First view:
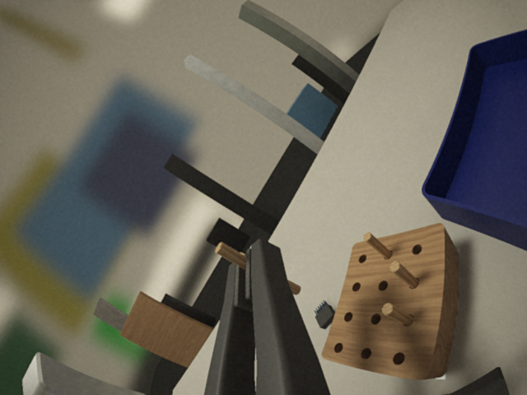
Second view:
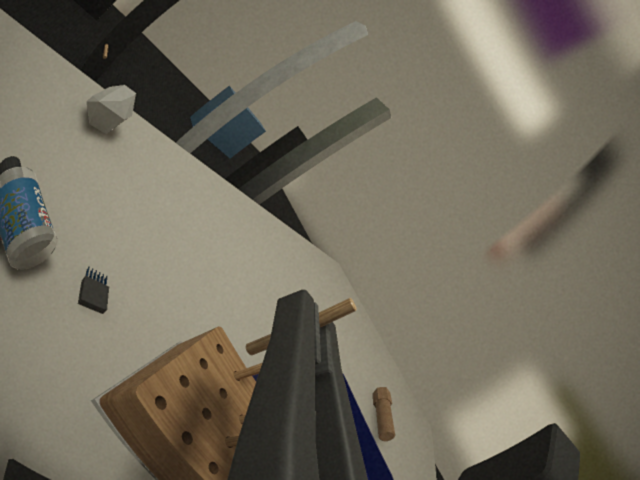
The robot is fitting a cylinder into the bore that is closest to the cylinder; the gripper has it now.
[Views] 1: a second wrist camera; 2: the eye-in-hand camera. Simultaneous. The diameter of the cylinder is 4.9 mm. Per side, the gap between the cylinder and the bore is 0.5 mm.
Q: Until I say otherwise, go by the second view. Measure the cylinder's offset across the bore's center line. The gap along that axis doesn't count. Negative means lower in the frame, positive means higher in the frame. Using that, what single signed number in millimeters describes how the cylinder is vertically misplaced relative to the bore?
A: +3.3 mm
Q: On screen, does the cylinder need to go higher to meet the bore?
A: No
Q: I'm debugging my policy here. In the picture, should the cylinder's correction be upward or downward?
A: Downward
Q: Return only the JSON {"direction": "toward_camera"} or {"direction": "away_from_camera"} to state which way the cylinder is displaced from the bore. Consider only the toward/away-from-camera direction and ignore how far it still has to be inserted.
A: {"direction": "away_from_camera"}
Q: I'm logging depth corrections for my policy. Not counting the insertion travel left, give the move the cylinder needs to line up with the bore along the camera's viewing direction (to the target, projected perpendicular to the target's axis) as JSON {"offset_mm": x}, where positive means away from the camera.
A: {"offset_mm": -1.3}
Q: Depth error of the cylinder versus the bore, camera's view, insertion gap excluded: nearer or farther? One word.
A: farther
